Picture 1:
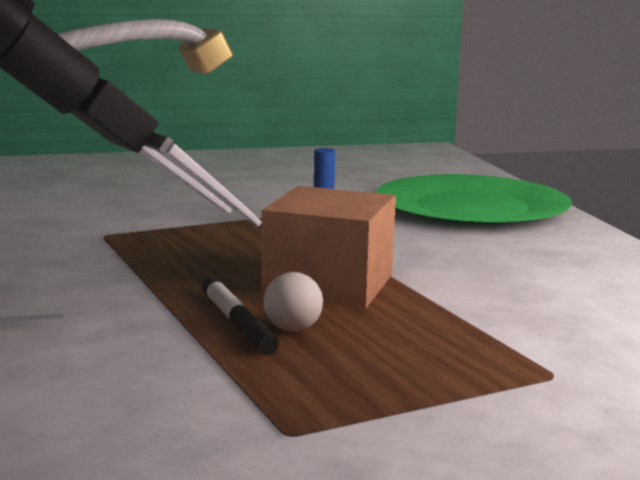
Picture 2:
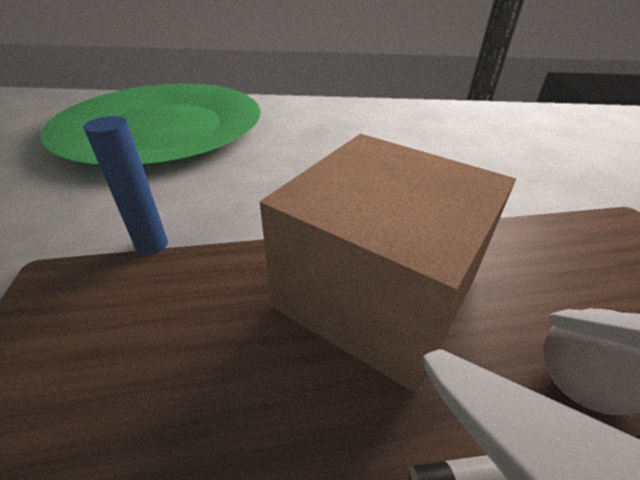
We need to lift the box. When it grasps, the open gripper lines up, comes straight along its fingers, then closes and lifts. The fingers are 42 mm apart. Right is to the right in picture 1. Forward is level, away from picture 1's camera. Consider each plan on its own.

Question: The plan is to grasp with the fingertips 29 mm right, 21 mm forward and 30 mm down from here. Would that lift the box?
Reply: No

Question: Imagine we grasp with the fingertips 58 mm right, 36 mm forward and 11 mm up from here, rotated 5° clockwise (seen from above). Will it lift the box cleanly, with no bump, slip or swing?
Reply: No

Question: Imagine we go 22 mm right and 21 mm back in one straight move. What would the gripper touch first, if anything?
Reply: Nothing
